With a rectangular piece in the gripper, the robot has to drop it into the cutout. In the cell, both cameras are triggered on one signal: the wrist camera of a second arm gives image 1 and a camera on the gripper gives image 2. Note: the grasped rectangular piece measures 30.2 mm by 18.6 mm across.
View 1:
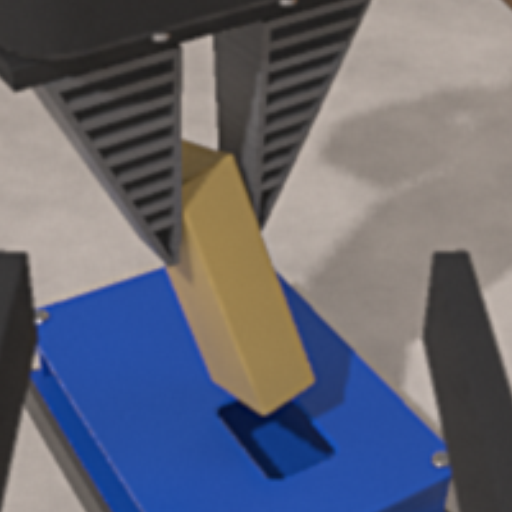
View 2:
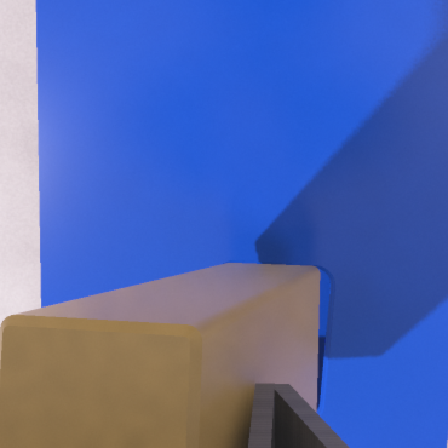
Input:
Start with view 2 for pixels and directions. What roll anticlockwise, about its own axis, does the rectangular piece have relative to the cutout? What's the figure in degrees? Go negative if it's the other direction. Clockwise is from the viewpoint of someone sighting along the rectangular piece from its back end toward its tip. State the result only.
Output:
4

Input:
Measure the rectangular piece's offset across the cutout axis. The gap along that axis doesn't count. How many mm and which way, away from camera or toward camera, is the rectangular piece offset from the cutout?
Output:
7.1 mm toward the camera.

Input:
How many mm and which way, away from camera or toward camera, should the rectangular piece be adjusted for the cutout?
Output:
7.1 mm away from the camera.

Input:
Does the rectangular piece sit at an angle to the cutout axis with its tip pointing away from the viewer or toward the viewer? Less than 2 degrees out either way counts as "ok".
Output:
Away

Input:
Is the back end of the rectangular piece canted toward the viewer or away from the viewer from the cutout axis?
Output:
Toward

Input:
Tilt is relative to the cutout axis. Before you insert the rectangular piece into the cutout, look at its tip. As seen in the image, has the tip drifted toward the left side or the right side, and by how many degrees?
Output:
The right side, 11 degrees

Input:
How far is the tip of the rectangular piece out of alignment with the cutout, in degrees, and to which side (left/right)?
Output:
11 degrees, right
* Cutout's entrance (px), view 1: (275, 429)
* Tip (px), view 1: (263, 382)
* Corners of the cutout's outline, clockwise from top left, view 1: (212, 406), (278, 380), (340, 451), (272, 482)
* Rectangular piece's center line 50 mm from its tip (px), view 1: (205, 235)
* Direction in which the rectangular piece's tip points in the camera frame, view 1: [0.32, 0.88, 0.35]
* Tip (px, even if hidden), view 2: (269, 345)
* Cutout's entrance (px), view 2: (270, 344)
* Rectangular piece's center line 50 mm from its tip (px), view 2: (179, 424)
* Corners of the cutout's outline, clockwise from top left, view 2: (219, 263), (332, 270), (318, 421), (212, 414)
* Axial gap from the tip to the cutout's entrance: 13.3 mm
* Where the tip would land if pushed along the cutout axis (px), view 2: (271, 313)
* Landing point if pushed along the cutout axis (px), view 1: (262, 414)
